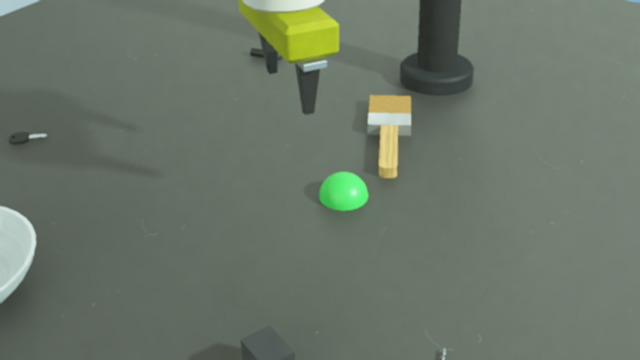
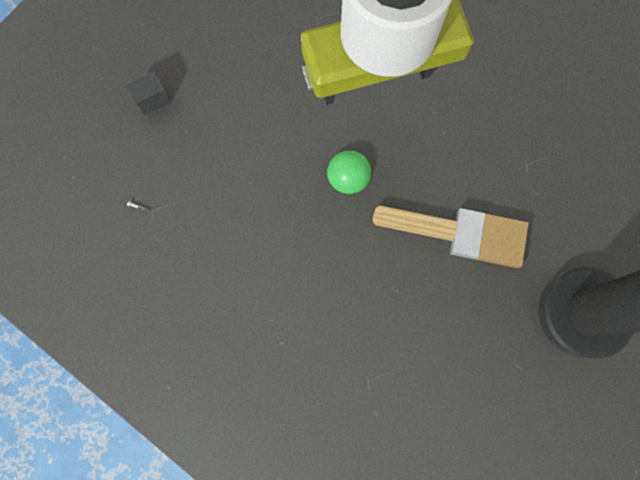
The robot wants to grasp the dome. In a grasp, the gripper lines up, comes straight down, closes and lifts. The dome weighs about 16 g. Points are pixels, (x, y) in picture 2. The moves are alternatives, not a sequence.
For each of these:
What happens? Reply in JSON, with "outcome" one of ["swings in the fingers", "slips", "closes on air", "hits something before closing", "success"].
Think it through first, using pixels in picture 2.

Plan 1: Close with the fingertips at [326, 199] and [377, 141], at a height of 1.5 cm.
Way in: clear.
The fingers overlap it by 0.8 cm from their tips.
They meet a corner or a slope.
That's too steep for friction to hold.
Answer: {"outcome": "slips"}

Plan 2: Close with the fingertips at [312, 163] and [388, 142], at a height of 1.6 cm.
Way in: clear.
The fingers overlap it by 0.4 cm from their tips.
They meet a corner or a slope.
That's too steep for friction to hold.
Answer: {"outcome": "slips"}
